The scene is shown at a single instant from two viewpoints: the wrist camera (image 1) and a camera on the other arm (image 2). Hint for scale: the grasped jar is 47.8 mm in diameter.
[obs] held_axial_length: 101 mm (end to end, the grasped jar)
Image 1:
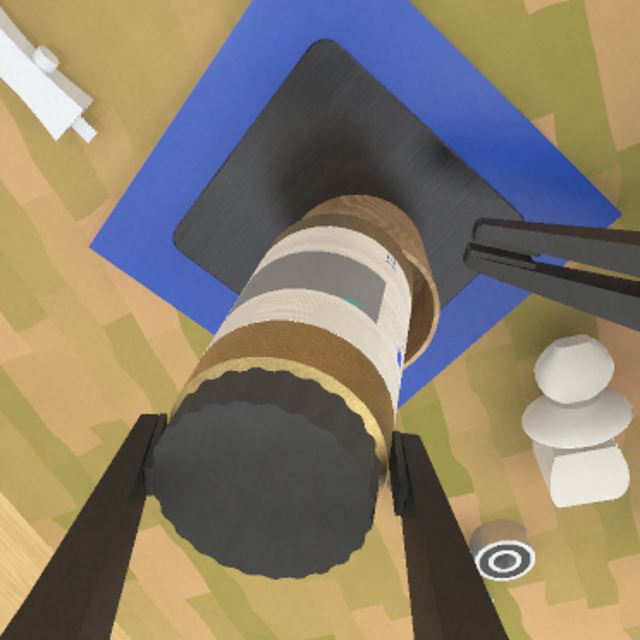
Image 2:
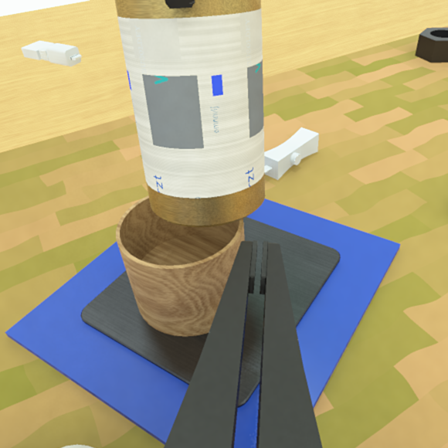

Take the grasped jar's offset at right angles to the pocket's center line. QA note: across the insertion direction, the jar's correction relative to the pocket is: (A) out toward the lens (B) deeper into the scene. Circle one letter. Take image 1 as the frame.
B

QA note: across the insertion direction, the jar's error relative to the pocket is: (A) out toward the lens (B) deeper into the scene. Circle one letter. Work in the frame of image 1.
A

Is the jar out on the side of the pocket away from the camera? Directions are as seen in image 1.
No

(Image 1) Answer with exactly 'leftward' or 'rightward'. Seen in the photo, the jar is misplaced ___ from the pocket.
leftward

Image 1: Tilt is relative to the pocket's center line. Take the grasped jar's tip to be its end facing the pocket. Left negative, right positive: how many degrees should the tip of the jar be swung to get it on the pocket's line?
-10°

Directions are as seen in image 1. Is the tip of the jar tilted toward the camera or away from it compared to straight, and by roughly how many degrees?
Away from the camera, 3°
